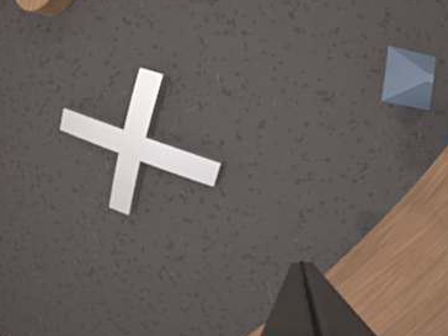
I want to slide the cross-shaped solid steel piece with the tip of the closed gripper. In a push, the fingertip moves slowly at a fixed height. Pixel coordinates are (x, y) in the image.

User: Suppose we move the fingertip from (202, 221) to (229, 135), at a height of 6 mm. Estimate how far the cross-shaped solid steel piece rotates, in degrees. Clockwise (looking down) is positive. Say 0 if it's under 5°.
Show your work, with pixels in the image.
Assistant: In the image, it goes mostly up.
The center of mass is at (134, 144).
The push's line passes right of the center of mass.
Pushing up, right of the center of mass, turns it counterclockwise.
Answer: -28
